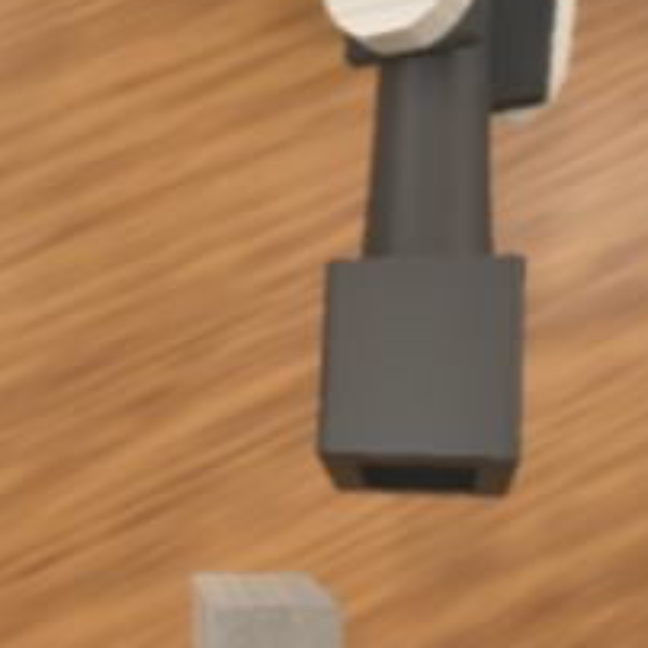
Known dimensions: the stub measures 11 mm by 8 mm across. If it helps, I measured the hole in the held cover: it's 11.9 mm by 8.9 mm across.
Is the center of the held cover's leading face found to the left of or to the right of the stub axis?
Right
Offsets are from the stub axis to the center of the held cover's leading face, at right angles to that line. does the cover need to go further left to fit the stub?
yes
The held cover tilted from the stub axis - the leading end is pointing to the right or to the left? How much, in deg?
Left, 2 degrees
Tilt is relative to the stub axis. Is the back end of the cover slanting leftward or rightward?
It slants rightward.
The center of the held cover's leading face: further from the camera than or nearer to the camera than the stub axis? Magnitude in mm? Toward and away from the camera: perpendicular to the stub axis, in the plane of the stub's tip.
Further, 20.5 mm
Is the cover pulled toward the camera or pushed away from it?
pushed
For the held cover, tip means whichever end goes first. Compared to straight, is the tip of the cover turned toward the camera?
Yes
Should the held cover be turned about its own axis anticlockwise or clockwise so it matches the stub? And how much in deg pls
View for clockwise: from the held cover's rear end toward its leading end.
Anticlockwise, 18 degrees
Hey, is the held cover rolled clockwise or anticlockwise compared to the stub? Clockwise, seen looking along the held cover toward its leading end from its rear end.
Clockwise
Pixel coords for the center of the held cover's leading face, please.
[417, 478]
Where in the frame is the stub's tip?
[261, 589]
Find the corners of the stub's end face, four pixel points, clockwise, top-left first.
[192, 574], [307, 574], [341, 606], [208, 606]
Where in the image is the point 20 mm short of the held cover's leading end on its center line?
[426, 243]
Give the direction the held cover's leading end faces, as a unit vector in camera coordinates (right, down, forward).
[-0.08, 0.98, -0.16]
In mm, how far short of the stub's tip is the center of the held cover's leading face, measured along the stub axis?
5.7 mm
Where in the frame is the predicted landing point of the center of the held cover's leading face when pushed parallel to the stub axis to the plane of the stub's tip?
[416, 547]
